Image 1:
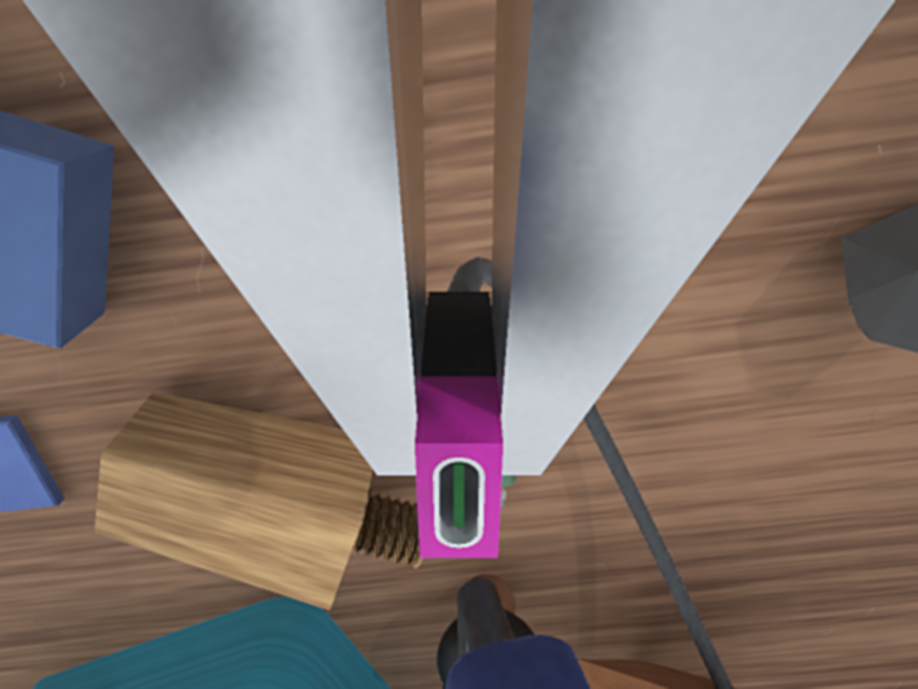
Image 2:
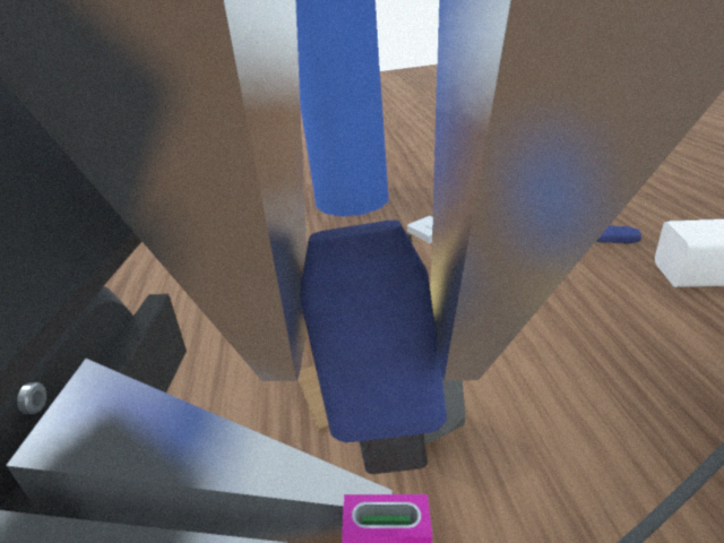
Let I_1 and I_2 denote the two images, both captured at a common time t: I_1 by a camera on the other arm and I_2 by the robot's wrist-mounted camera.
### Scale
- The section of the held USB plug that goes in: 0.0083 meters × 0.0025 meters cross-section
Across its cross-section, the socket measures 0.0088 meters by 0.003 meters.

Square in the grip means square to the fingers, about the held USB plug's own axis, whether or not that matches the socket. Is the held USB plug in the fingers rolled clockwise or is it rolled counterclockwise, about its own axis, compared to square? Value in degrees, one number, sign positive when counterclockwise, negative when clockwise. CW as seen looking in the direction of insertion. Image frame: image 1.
-1
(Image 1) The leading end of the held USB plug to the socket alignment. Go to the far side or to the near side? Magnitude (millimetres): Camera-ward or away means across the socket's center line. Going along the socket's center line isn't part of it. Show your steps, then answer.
Image 1: tip at (476,625), socket at (459,504)
Image 2: tip at (396,466), socket at (386,514)
Let g be the gap along the axis, d the offset away from image 1's camera, and s the offset to the right in image 1
s ≈ 1.1 mm
In image 1 it looks 7.4 mm out along the axis: 0.73 g + 0.68 d - 0.01 s = 7.4
In image 2 it looks 1.2 mm across the axis (right is positive): 1.0 d - 0.07 s = 1.2
Solving: g = 9.0 mm, d = 1.3 mm
Answer: Near side, 1.3 mm
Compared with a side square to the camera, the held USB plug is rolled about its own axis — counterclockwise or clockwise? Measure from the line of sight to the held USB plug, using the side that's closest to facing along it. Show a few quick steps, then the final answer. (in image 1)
Across its tip, its midline runs from (457,629) to (495,621)
Square to the camera, that would run from (457,631) to (495,619)
So it's rolled about 11° clockwise
Answer: Clockwise
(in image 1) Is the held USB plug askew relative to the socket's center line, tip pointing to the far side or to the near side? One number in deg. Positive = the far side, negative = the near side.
9
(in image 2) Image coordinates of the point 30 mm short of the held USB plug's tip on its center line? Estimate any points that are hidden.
(357,248)
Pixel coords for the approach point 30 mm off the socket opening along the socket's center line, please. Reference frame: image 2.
(389,347)
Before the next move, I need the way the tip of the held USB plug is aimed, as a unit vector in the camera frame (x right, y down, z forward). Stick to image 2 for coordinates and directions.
[0.17, 0.93, 0.32]
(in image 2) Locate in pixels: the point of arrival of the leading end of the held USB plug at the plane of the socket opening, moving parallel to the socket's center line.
(395,507)
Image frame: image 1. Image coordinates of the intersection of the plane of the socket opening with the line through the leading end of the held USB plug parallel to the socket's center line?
(473,516)
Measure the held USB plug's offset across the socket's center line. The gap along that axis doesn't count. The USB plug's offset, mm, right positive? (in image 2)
1.2 mm
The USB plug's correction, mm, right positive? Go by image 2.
-1.2 mm
